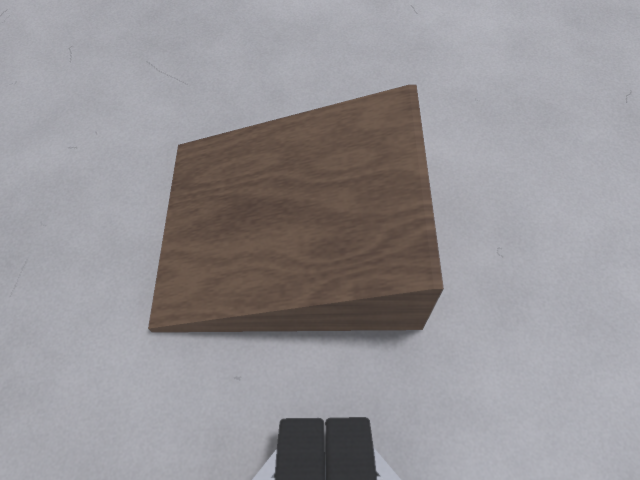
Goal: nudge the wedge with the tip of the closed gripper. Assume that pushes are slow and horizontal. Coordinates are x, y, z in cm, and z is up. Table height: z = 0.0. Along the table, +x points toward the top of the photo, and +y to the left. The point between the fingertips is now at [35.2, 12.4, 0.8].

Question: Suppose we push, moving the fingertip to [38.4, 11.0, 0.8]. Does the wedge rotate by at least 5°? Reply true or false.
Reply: true

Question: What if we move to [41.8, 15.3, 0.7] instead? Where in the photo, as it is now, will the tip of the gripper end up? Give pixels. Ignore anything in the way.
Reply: [216, 182]
